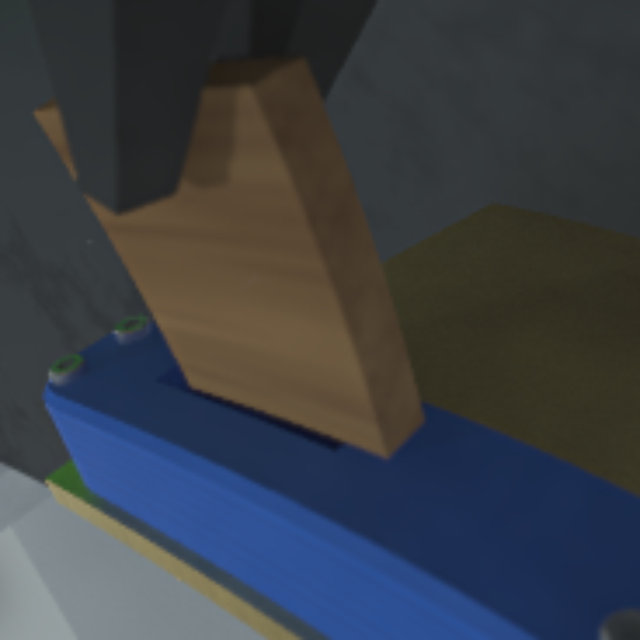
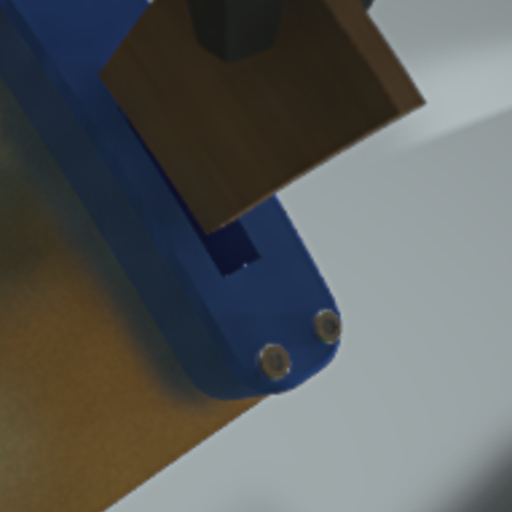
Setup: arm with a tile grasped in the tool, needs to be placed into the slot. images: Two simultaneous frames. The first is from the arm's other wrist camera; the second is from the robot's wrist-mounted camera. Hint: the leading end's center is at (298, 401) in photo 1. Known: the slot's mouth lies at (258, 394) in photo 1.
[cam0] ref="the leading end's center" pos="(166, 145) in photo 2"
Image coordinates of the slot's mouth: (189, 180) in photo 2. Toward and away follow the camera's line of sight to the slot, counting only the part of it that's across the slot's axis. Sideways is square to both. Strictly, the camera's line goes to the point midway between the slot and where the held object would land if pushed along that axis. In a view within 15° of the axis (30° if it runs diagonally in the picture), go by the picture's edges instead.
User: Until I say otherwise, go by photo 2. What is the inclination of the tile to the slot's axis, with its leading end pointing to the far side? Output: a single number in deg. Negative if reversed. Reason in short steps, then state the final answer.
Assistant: If it were straight, the tile would be seen about 34° from end-on
It's seen about 41° from end-on
Its tail end leans 41 - 34 = 7° to the far side, so its leading end points to the near side
Answer: -7
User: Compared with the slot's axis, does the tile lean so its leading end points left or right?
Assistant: left
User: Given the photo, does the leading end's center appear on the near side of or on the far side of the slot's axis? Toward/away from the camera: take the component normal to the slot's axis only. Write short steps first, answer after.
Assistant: Photo 2: leading end at (166, 145), slot at (189, 180)
Photo 1: leading end at (298, 401), slot at (258, 394)
Let g be the gap along the axis, d the offset away from photo 2's camera, and s the offset to the right in photo 2
s ≈ -5.7 mm
In photo 2 it looks 1.2 mm out along the axis: 0.54 g + 0.84 d + 0.05 s = 1.2
In photo 1 it looks -1.8 mm out along the axis: 0.87 g - 0.4 d + 0.29 s = -1.8
Solving: g = 0.5 mm, d = 1.4 mm
Answer: far side
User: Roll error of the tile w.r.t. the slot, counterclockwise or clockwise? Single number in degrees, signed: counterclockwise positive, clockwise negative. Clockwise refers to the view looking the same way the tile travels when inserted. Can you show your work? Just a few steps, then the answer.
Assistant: Across its leading end, its midline runs from (113, 70) to (220, 227)
Matched to the slot, that would run from (116, 69) to (218, 228)
So it's rolled about 2° counterclockwise
Answer: 2
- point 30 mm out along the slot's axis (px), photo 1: (169, 136)
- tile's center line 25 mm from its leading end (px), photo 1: (207, 192)
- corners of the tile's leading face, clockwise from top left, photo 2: (97, 75), (129, 65), (235, 219), (206, 235)
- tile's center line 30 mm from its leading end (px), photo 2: (298, 26)
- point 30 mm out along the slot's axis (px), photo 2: (305, 79)
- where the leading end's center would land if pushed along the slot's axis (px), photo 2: (165, 147)
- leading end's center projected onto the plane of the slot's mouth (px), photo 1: (300, 405)
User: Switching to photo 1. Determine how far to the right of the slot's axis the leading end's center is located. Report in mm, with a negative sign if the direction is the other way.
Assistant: 3.9
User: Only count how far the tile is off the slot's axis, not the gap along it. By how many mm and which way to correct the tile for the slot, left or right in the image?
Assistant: 3.9 mm left
